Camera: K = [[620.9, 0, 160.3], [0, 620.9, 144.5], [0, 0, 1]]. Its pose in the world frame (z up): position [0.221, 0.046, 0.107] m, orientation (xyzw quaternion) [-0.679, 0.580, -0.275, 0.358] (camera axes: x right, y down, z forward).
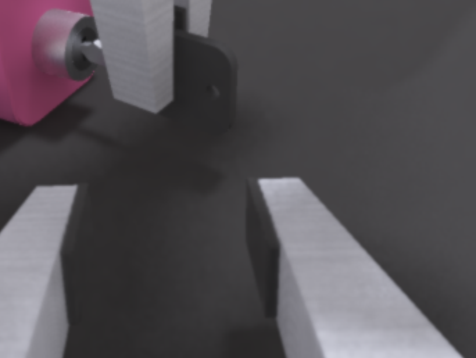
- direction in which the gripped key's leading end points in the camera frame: [-0.82, -0.32, 0.48]

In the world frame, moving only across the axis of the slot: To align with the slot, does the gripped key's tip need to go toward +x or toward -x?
+x

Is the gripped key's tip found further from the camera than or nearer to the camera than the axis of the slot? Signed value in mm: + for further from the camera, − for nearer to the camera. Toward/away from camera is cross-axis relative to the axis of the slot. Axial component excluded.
-2

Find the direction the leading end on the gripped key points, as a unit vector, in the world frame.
[0.42, 0.91, 0.01]

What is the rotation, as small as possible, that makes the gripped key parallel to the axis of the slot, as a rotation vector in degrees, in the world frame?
[0, 0, 6]

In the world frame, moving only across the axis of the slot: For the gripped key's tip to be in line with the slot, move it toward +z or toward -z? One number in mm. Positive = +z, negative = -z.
-1

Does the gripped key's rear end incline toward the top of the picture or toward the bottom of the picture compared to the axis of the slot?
down

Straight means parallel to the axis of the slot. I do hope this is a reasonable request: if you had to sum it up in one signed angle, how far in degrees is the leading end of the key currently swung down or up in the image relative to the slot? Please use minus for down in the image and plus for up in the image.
+4°
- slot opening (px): (84, 49)
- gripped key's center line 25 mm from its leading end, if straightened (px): (158, 64)
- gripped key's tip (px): (82, 46)
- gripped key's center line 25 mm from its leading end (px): (152, 69)

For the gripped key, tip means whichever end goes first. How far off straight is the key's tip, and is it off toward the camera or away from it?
5°, away from the camera

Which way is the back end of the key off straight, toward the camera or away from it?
Toward the camera, by 5°.
